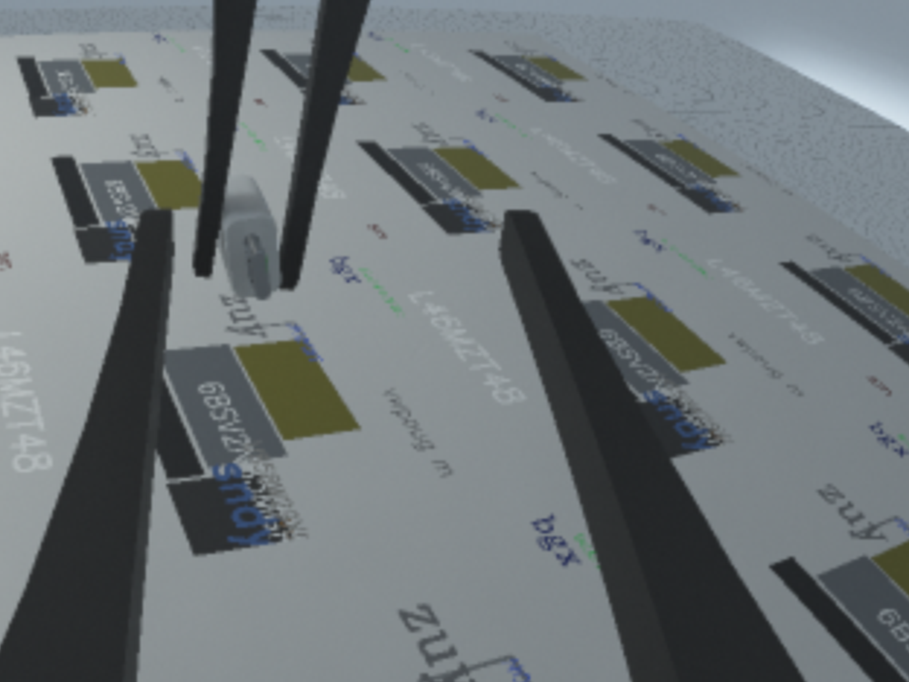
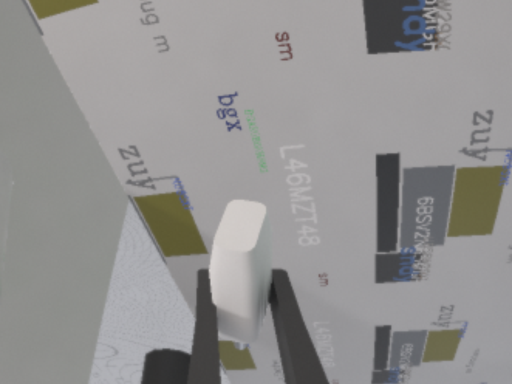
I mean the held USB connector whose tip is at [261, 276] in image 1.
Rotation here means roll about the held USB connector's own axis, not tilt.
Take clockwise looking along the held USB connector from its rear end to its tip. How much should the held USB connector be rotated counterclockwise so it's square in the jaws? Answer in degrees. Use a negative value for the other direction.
18

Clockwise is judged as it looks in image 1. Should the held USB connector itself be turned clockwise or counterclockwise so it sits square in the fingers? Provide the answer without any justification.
Clockwise

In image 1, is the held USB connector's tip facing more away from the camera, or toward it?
Toward

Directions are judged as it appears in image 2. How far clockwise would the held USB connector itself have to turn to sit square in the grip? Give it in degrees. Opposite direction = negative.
-18
